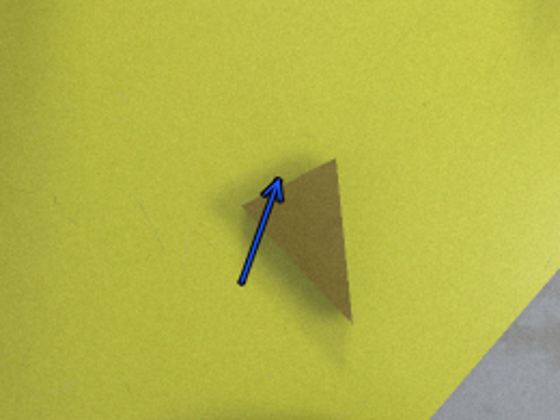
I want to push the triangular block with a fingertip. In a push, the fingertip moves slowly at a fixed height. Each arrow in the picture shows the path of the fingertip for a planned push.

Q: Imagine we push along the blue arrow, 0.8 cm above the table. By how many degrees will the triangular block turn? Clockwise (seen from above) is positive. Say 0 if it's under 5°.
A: 38
